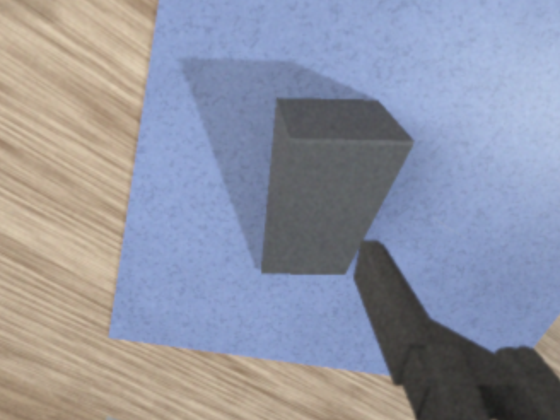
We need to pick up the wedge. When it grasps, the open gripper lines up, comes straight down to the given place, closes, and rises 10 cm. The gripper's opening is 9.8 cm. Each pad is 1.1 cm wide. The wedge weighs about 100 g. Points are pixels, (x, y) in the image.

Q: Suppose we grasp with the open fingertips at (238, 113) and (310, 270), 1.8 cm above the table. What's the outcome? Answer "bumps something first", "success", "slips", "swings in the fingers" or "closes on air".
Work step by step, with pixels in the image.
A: Way in: clear.
The fingers overlap it by 1.2 cm from their tips.
They meet a corner or a slope.
That's too steep for friction to hold.
Answer: slips
